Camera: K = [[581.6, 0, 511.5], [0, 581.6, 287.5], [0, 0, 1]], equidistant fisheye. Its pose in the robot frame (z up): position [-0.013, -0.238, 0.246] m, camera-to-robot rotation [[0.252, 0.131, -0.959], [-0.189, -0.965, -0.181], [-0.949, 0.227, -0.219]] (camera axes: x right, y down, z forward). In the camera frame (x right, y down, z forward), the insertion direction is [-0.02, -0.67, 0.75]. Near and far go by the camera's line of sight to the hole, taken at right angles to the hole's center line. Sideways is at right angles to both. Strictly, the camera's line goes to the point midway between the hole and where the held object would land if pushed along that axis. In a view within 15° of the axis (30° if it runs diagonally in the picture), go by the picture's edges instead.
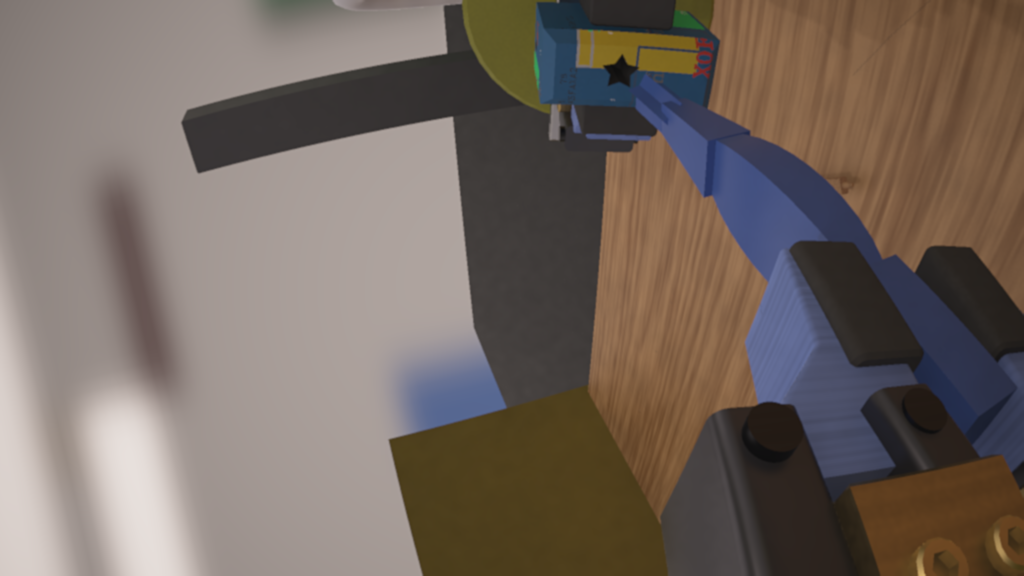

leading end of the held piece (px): [645, 91]
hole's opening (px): [620, 72]
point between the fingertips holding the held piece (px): [866, 298]
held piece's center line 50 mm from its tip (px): [801, 237]
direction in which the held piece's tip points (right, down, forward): [-0.27, -0.64, 0.72]
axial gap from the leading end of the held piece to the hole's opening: 10.4 mm
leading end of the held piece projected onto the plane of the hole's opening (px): [634, 73]
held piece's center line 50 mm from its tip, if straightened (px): [724, 242]
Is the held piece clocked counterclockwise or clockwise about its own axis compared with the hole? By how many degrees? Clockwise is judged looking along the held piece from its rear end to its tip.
counterclockwise, 9.5°
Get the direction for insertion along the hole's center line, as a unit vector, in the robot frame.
[-0.81, 0.51, -0.29]
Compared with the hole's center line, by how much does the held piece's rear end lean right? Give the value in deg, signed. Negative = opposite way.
12.0
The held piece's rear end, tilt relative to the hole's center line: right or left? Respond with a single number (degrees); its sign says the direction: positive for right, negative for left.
12.0
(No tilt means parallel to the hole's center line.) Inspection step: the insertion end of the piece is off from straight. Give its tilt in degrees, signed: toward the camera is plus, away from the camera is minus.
8.1°
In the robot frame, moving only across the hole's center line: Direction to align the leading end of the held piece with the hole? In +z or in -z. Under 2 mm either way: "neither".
+z
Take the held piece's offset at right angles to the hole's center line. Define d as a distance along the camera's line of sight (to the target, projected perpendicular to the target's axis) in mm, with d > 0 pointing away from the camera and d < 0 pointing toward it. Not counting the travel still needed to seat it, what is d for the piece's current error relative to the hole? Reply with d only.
1.8
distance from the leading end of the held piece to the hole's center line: 3.1 mm
